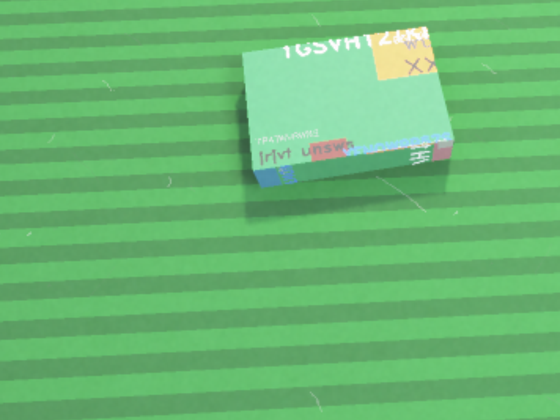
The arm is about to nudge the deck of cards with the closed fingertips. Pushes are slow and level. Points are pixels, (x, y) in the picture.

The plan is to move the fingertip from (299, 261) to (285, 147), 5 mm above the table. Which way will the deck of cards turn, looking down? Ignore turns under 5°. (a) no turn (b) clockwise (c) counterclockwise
b
